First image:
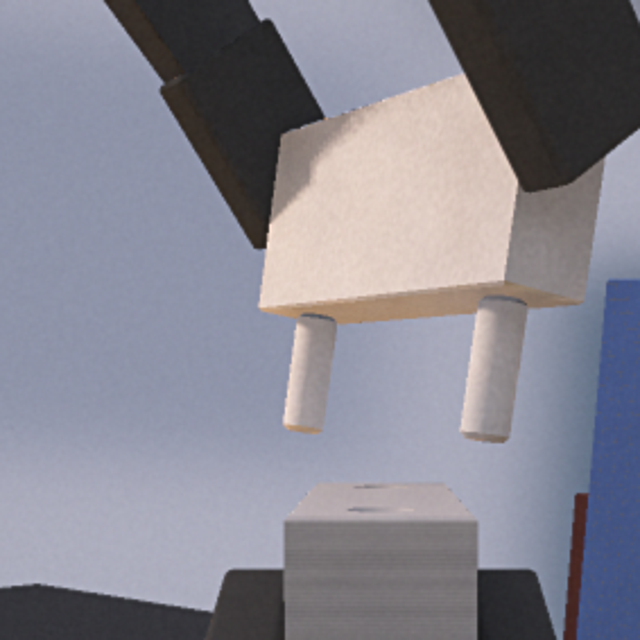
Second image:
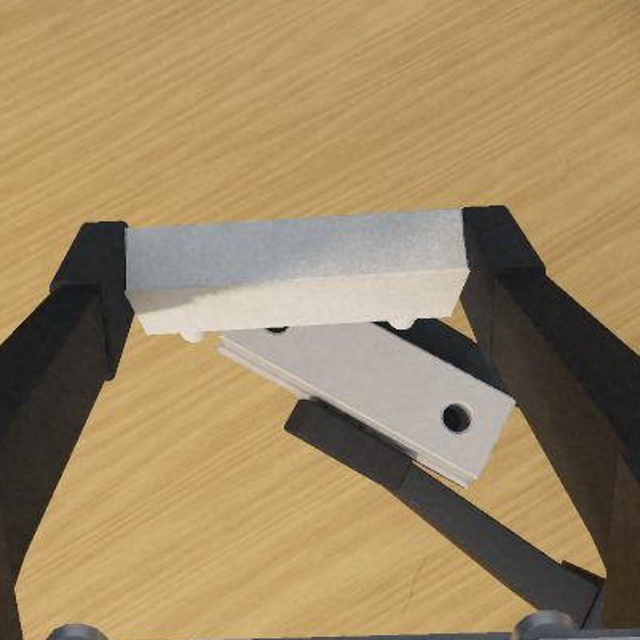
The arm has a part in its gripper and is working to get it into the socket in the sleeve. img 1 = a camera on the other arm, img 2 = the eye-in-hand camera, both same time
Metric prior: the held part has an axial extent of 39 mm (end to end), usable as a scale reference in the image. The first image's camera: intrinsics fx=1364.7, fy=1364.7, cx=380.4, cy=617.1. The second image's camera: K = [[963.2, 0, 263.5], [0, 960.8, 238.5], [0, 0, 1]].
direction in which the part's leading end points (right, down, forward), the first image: [-0.14, 0.99, 0.07]
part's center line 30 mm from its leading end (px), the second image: x=295, y=269
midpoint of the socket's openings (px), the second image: x=365, y=367
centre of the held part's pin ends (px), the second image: x=297, y=323
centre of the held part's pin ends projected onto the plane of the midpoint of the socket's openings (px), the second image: x=297, y=328
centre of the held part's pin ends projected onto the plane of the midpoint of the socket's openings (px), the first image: x=383, y=488
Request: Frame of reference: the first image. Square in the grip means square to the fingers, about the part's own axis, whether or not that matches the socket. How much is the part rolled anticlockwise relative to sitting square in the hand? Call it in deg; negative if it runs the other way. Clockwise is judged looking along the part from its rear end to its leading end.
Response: 1.4
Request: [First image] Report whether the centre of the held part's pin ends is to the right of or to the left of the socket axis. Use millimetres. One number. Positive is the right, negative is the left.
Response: 0
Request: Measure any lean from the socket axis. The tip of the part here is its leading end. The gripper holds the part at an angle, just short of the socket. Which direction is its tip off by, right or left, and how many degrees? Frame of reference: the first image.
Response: Left, 7.9 degrees
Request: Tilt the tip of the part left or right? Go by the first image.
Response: Right
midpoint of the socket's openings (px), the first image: x=380, y=496
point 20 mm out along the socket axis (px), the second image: x=371, y=355
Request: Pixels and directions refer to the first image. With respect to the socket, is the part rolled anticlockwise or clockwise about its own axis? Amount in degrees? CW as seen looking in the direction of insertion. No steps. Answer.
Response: anticlockwise, 32.4 degrees
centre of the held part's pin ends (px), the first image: x=384, y=435
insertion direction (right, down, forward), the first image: [0.00, 0.99, 0.15]
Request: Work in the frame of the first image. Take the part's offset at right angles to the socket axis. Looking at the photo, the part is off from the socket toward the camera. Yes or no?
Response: No
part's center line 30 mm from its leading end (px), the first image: x=418, y=186
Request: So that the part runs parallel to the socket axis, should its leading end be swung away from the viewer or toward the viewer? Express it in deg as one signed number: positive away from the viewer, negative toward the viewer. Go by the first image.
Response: 4.3
